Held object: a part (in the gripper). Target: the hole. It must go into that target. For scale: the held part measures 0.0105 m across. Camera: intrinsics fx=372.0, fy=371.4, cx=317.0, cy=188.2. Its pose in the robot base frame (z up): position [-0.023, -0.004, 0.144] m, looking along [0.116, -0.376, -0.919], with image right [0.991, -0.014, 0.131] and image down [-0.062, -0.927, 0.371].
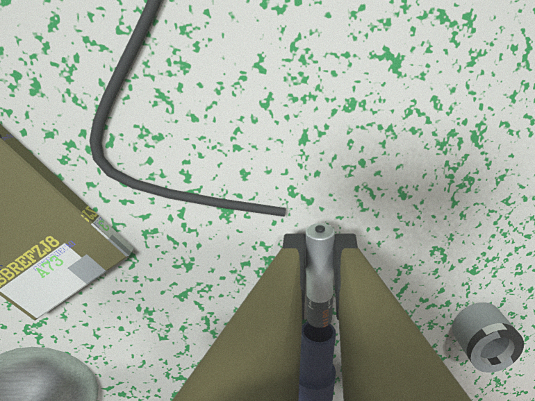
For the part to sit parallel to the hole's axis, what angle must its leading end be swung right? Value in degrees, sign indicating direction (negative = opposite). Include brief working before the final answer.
Leading end at [319, 318]
30 mm back along its center line: [319, 261]
If it were straight, that would be at [325, 256]
The difference has a component of 5.2 px left
At about 2.62 px/mm, that's 5.2 / 2.62 = 2.0 mm
Its back end leans asin(2.0 / 30) = 4° that way, so its leading end points right
Answer: -4
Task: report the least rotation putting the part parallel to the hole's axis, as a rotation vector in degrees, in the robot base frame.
[-6, 1, -5]
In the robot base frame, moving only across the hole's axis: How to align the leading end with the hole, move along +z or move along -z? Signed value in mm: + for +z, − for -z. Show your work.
Move right ≈ 0.0 mm, along [0.98, -0.09, 0.20]
Move to the far side ≈ 0.1 mm, along [0.20, -0.02, -0.98]
z: 0.0 × 0.2 + 0.1 × -0.98 = -0.1 mm
Answer: -0.1
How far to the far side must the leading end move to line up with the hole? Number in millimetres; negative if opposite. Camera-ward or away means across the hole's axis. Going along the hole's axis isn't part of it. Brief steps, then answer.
Leading end at [319, 318], hole at [318, 331]
Gap along the axis ≈ 6.9 mm
Pushed straight in, it lands at [318, 331]
Its miss has a component of 0.2 px to the near side
Scale that way ≈ 1.7 px/mm
Offset = 0.2 / 1.7 = 0.1 mm
Answer: 0.1
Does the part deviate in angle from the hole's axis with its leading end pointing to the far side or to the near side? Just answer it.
Far side
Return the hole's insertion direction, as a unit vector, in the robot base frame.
[-0.09, -1.00, 0.00]
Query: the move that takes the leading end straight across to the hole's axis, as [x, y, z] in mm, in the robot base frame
[0.0, 0.0, -0.1]
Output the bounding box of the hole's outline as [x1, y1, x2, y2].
[303, 320, 332, 342]
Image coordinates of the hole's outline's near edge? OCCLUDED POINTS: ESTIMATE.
[317, 342]
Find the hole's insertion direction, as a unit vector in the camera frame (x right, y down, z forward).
[-0.08, 0.93, 0.36]
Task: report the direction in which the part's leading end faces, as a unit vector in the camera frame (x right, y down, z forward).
[0.00, 0.88, 0.47]
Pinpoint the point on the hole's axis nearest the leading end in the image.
[319, 318]
